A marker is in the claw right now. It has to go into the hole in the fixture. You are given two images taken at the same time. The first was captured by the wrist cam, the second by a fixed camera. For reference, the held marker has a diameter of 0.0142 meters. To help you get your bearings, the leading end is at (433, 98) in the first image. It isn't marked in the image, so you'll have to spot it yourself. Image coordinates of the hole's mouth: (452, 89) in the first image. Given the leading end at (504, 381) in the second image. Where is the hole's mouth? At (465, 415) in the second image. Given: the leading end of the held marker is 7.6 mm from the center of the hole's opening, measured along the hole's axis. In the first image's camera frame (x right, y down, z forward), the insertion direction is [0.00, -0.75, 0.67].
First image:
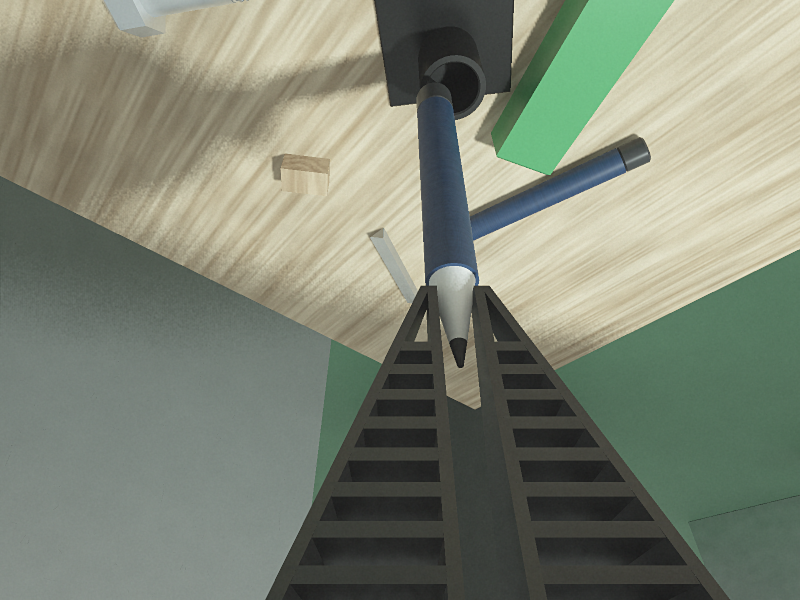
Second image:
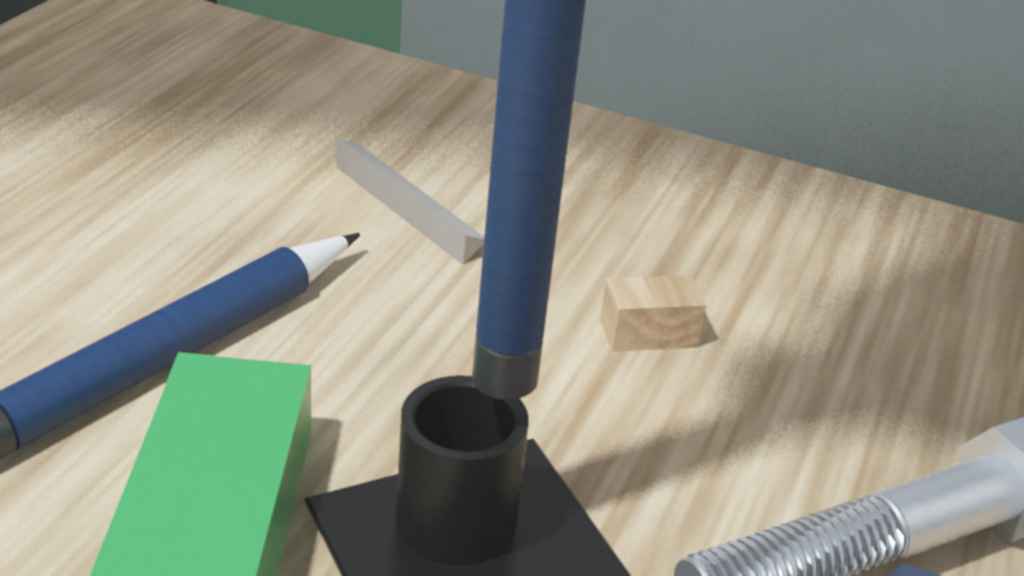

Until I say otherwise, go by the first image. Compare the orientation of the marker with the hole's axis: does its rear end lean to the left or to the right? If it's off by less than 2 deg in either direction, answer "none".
none
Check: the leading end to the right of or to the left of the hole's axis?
Left
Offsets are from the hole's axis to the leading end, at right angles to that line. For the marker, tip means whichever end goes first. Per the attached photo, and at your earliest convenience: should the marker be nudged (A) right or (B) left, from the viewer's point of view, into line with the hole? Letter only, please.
A
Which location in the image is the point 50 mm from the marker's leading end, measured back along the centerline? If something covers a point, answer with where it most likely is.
(440, 168)
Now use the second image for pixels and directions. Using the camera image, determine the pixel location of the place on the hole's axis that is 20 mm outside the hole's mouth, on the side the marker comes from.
(471, 341)
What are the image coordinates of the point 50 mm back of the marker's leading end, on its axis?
(526, 178)
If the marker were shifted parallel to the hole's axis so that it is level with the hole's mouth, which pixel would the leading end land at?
(501, 409)
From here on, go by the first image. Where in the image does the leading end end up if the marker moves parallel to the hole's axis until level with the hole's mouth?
(432, 90)
